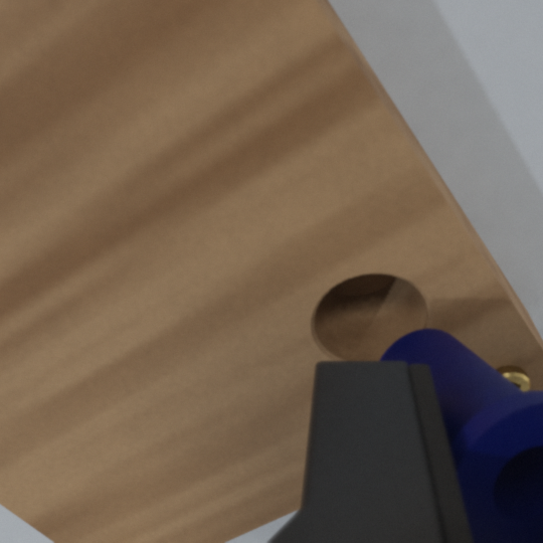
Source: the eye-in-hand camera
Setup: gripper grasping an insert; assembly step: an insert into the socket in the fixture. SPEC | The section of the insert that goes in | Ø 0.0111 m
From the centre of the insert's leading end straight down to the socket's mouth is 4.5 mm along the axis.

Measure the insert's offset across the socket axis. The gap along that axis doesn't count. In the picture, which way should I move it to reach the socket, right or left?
left
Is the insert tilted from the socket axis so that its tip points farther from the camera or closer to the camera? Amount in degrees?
11° farther
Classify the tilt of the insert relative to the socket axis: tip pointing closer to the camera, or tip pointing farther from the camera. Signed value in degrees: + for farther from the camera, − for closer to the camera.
11
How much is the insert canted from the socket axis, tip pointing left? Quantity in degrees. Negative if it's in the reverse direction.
18
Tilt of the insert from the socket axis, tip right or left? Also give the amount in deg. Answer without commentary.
18° left
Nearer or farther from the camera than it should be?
farther
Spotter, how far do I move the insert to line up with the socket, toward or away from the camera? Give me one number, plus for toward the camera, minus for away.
+5.0 mm
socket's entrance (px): (371, 322)
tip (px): (420, 375)
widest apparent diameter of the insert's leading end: 102 px
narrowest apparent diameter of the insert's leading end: 83 px
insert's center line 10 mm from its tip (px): (469, 423)
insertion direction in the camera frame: [0.00, -0.54, 0.84]
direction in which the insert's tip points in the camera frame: [-0.25, -0.28, 0.93]
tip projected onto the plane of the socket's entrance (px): (412, 348)
